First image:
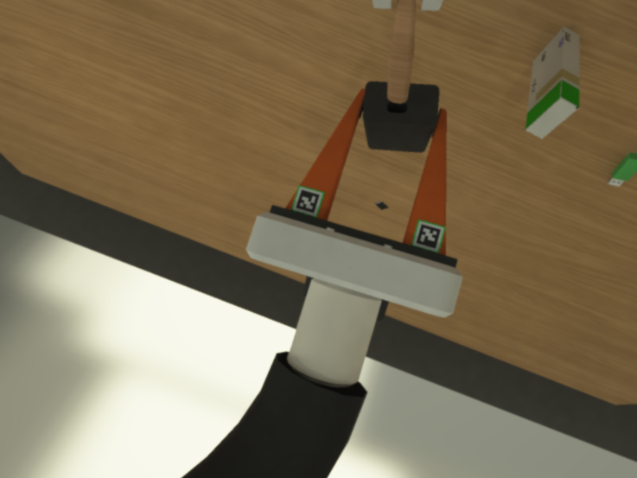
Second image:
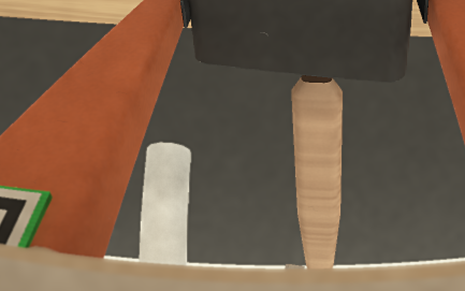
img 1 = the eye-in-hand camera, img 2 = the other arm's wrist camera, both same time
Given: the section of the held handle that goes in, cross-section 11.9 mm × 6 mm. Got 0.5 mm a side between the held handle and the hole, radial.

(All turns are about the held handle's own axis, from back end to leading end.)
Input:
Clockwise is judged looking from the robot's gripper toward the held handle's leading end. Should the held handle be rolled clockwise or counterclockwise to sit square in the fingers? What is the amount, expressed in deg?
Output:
counterclockwise, 6°
